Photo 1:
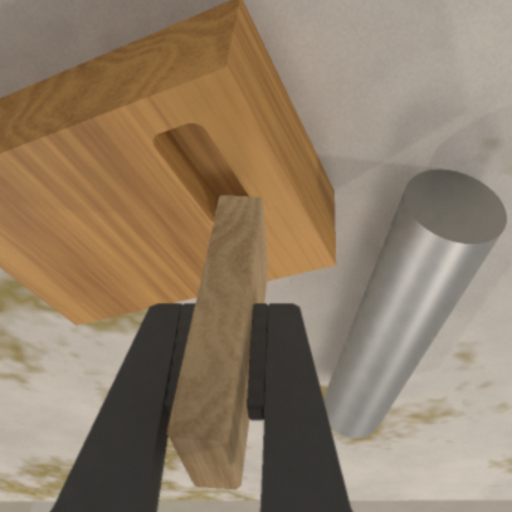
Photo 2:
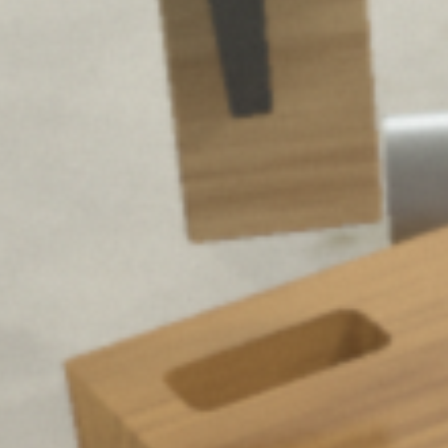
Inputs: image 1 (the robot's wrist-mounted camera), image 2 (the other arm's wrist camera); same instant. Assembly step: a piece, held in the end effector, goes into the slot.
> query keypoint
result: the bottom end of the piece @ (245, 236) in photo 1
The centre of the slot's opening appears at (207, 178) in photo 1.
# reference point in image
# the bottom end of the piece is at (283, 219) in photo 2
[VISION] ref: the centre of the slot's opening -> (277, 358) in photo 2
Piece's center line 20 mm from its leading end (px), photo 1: (229, 331)
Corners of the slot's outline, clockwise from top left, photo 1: (147, 137), (199, 119), (260, 213), (214, 226)
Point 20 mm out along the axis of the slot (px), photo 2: (257, 193)
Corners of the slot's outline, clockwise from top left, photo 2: (155, 374), (353, 304), (400, 343), (198, 416)
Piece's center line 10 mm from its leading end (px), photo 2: (275, 136)
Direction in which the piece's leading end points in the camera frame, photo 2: [0.07, 0.77, 0.63]
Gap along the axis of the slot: 12 mm
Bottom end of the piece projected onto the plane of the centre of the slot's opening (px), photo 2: (295, 318)
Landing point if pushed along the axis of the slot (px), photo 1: (251, 189)
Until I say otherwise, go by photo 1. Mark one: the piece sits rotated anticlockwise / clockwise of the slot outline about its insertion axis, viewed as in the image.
clockwise
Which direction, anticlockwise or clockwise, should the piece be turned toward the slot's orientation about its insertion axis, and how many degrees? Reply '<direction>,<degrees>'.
anticlockwise,22.6
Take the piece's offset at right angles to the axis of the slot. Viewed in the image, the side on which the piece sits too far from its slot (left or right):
Right
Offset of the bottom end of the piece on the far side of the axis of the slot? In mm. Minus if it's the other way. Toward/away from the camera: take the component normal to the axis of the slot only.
1
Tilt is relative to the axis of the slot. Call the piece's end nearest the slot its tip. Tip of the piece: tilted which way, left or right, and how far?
1.9° to the right
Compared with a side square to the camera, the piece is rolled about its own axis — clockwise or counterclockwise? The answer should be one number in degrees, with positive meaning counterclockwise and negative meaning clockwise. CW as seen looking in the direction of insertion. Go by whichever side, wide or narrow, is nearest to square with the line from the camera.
10.4
